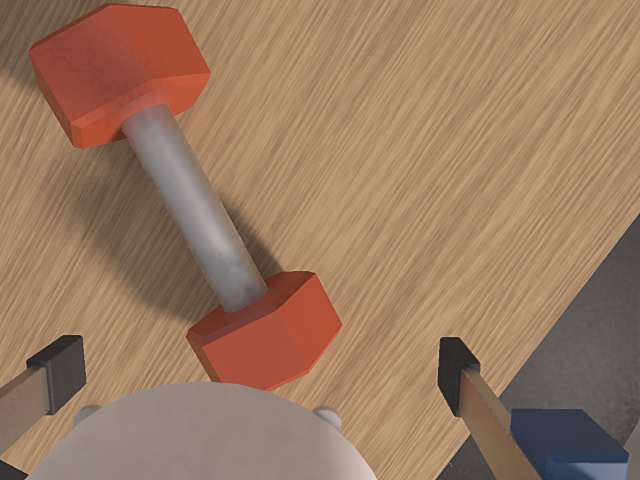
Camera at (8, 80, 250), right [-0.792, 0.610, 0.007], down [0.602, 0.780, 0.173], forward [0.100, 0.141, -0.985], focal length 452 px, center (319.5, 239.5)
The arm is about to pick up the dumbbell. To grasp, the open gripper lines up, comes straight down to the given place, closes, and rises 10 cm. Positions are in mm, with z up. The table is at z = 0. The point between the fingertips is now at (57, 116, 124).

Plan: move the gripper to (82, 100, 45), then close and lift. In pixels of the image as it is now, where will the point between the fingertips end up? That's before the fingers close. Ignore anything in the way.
(218, 293)

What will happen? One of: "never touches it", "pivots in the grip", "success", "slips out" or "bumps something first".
slips out
